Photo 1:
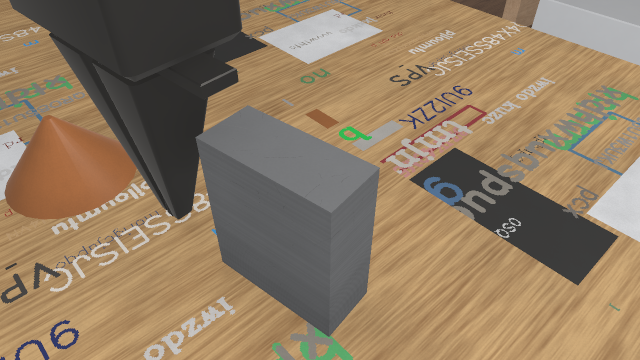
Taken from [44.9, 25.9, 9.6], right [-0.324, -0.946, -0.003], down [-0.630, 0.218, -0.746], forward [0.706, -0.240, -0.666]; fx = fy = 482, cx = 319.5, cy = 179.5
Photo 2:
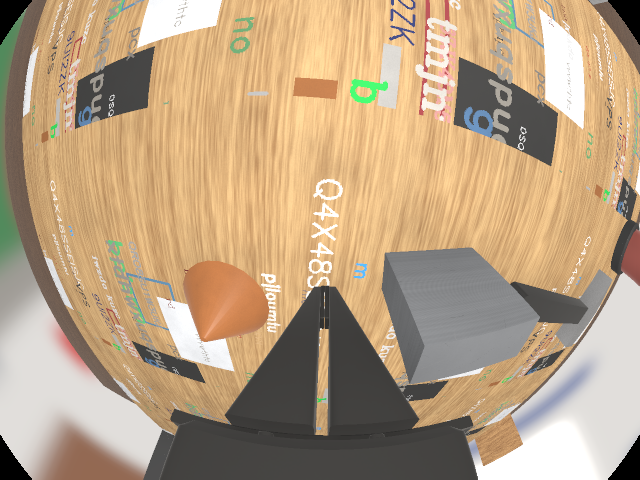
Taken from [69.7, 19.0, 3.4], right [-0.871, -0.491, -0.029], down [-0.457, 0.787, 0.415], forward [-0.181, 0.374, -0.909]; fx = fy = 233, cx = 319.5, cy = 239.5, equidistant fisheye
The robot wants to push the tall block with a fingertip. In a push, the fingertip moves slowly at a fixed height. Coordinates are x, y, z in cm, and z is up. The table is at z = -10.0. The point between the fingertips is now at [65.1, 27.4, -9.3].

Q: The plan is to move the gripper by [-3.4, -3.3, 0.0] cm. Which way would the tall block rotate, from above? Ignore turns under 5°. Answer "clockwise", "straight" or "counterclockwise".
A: straight

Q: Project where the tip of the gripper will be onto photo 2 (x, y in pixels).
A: [393, 275]
